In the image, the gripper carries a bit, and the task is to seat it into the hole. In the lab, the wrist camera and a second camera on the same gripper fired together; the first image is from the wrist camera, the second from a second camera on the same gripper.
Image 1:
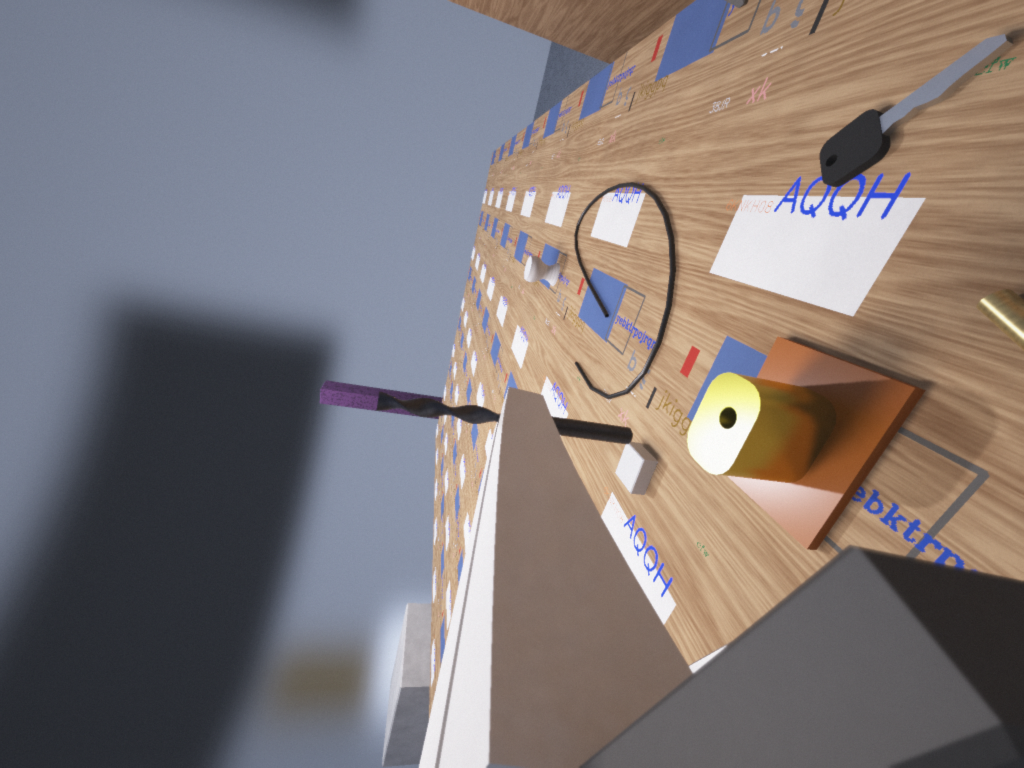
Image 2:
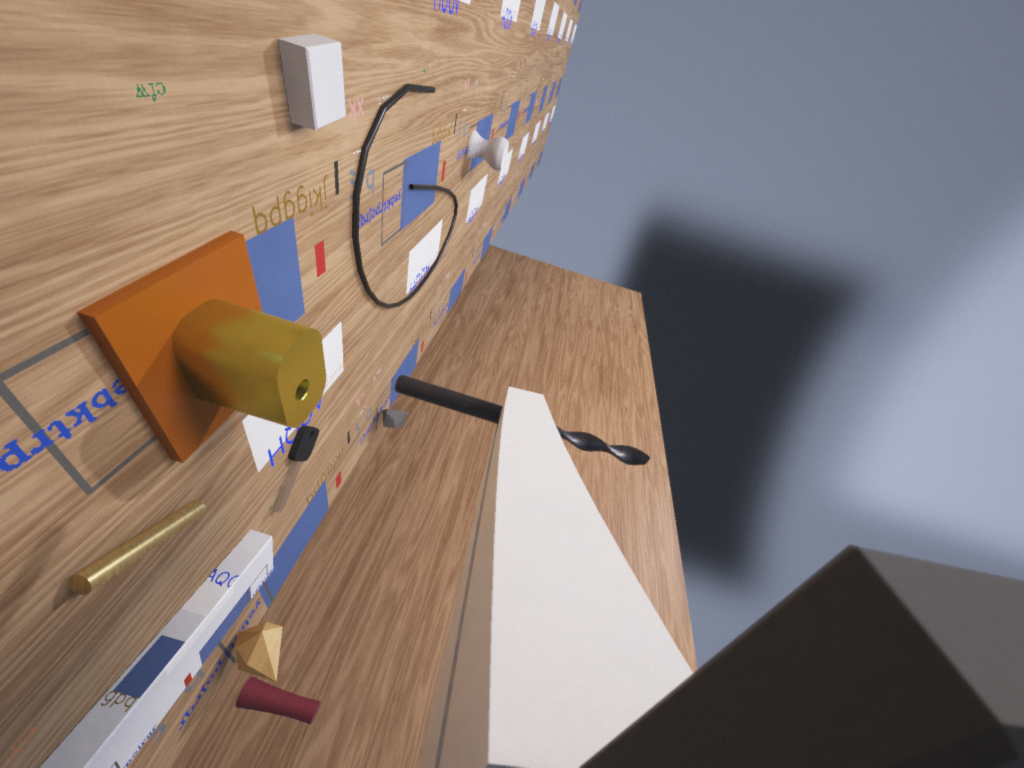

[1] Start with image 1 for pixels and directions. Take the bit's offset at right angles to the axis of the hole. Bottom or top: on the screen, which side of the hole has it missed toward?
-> bottom

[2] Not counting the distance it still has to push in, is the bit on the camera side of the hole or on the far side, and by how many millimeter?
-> On the far side, 8.4 mm.

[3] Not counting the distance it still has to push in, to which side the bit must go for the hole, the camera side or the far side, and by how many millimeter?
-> To the camera side, 8.4 mm.
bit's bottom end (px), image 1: (629, 436)
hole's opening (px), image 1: (727, 417)
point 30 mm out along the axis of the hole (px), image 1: (648, 404)
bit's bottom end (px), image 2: (397, 382)
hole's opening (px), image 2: (302, 390)
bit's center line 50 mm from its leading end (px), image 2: (553, 431)
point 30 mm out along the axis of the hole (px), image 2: (392, 418)
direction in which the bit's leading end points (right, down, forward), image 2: [-0.95, -0.30, -0.02]
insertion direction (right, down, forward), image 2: [-0.95, -0.30, -0.02]
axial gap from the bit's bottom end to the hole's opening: 29.9 mm
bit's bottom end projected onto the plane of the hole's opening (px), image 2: (303, 353)
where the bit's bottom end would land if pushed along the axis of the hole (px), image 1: (705, 446)

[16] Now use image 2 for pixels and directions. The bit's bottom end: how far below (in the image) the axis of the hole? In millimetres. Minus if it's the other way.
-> -10.9

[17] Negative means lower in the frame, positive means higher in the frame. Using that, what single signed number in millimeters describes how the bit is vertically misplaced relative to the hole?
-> +10.9 mm
